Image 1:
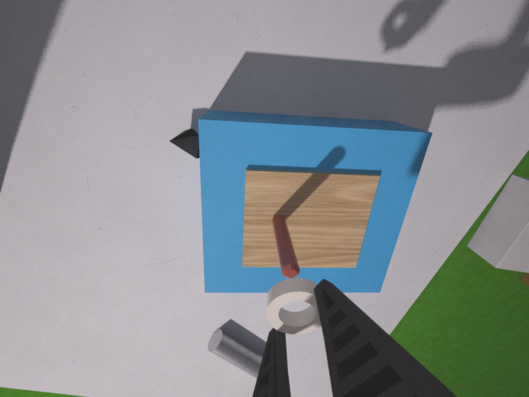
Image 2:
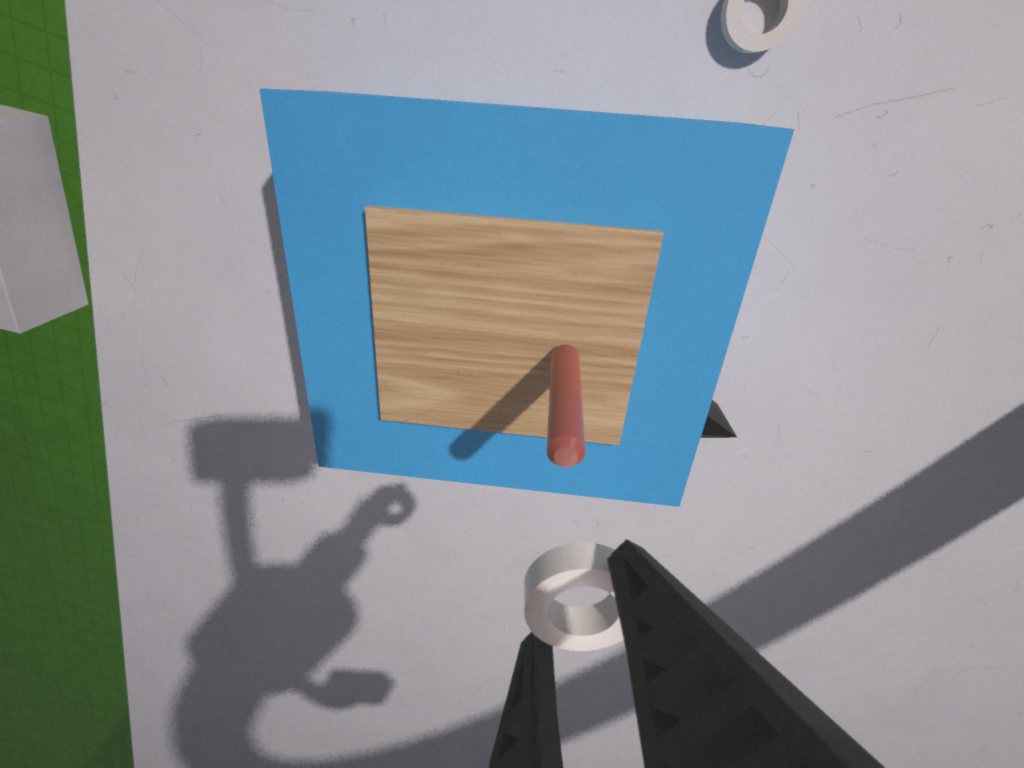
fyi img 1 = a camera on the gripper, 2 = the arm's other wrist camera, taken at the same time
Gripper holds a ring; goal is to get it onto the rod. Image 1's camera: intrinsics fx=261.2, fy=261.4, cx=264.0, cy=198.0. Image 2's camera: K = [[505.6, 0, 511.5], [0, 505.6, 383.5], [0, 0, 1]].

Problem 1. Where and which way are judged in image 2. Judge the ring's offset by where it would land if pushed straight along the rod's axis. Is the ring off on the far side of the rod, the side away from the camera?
Yes
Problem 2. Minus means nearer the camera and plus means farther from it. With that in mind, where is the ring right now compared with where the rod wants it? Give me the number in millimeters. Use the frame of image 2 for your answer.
+11.8 mm
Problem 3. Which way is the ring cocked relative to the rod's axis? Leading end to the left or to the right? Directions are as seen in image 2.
left
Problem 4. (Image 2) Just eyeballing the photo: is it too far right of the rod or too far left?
It's too far right.
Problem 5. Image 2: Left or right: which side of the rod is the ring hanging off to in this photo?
right
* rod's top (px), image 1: [291, 273]
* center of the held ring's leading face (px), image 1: [295, 299]
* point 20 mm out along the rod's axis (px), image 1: [298, 303]
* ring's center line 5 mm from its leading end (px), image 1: [296, 309]
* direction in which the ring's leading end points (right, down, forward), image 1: [0.01, -0.45, 0.89]
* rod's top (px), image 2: [565, 456]
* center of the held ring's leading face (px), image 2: [580, 583]
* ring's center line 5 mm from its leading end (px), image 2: [582, 603]
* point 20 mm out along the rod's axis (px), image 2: [566, 512]
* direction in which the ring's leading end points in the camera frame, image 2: [0.01, -0.45, 0.89]
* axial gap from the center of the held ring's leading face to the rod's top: 28.8 mm
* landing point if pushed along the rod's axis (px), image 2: [577, 492]
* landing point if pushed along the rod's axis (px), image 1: [285, 256]
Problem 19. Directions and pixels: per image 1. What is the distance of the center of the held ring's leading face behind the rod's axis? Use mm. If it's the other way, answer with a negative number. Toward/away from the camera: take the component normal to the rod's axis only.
-12.1
